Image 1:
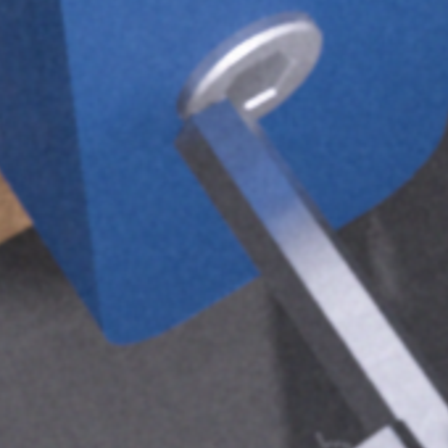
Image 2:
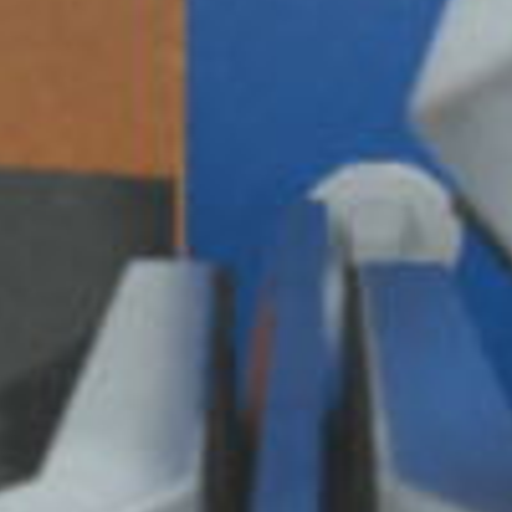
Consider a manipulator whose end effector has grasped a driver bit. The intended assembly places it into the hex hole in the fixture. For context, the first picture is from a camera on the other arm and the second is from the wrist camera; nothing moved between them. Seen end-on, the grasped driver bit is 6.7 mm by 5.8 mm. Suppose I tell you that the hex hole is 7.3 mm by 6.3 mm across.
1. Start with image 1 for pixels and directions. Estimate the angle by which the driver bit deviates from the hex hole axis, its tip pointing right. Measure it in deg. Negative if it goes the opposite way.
1

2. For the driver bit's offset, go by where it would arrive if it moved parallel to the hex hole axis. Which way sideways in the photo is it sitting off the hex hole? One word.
left

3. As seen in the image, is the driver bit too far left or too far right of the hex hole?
Too far left

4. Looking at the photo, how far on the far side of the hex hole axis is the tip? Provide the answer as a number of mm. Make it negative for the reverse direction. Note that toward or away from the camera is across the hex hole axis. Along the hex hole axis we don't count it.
-3.0

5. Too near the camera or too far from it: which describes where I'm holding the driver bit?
Too near the camera.

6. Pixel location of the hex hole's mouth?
(257, 83)

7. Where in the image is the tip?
(206, 120)

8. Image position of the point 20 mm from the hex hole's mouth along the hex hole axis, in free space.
(401, 275)

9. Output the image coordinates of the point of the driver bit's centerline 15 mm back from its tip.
(310, 270)

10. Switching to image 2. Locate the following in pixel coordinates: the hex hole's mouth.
(378, 243)

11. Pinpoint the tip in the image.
(307, 232)

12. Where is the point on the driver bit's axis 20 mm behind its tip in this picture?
(299, 348)

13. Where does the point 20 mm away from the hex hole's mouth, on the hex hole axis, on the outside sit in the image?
(390, 359)

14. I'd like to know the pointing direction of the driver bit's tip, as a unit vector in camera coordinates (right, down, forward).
[0.01, -0.29, 0.96]

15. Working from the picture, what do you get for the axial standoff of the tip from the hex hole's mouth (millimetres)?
1.3 mm

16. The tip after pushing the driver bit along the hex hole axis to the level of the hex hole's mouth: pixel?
(307, 226)

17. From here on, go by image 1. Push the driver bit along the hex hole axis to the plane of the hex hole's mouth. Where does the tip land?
(197, 108)

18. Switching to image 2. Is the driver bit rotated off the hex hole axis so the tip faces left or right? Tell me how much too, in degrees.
Right, 1°

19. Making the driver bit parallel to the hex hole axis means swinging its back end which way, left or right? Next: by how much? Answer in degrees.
Right, 1°
